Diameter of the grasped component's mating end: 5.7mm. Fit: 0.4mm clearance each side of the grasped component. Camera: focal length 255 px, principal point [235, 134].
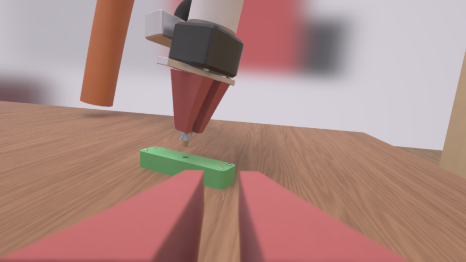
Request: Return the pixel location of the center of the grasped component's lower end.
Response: [184, 146]

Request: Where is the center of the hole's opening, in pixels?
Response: [185, 157]

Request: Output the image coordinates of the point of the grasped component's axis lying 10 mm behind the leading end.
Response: [186, 136]

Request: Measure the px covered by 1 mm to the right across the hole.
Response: 1.0

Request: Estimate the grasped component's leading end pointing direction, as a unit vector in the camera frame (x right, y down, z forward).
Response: [-0.19, 0.98, -0.04]

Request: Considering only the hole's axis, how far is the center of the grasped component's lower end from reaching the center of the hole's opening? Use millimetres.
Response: 11.1 mm

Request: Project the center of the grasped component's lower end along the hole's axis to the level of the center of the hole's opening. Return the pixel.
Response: [184, 157]

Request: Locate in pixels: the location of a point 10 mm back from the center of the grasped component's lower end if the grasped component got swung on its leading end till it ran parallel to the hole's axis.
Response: [184, 136]

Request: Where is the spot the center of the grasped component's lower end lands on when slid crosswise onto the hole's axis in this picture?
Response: [186, 146]

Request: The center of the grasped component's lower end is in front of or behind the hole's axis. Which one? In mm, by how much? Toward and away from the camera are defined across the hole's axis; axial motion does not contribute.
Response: Can't tell exactly from this view: probably between 12.0 mm in front and 3.0 mm behind. A closer look or another angle would help.

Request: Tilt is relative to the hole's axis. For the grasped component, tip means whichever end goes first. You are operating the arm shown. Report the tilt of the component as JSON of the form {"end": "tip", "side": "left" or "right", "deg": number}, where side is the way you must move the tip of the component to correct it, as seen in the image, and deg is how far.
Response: {"end": "tip", "side": "right", "deg": 9.0}

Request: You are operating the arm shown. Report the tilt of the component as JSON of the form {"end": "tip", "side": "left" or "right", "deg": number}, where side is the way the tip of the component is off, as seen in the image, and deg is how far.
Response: {"end": "tip", "side": "left", "deg": 9.0}

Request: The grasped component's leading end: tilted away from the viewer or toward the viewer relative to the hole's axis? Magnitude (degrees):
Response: Unclear from this view: somewhere between 49.0° toward and 7.0° toward. A closer look or another angle would help.
